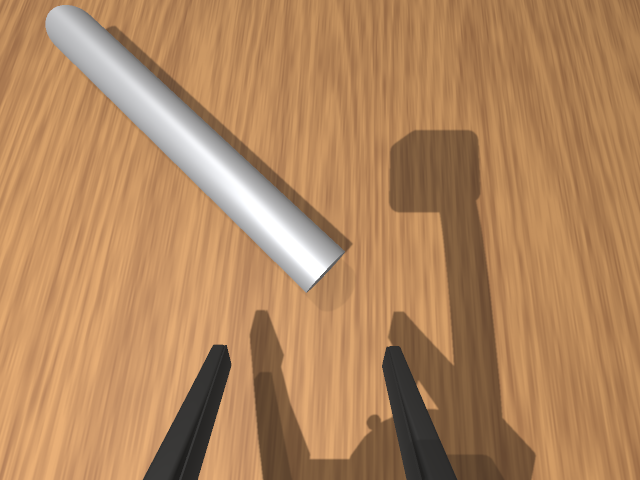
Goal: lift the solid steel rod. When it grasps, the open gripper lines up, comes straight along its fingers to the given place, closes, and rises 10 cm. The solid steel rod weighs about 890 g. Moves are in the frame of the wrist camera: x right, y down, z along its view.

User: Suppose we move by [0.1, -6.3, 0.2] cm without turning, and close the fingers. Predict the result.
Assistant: The fingers miss it, and close on air.

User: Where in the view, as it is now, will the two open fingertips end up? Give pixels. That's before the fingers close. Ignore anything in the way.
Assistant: [233, 196] and [385, 198]

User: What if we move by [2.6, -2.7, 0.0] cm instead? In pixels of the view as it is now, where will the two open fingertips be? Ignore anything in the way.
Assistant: [294, 285] and [448, 287]

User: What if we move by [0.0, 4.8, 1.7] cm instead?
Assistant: [242, 443] and [375, 443]

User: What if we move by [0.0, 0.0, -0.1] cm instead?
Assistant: [228, 356] and [384, 357]

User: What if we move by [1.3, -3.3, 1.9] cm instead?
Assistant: [271, 266] and [402, 268]

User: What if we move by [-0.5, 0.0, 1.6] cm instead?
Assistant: [230, 339] and [365, 341]
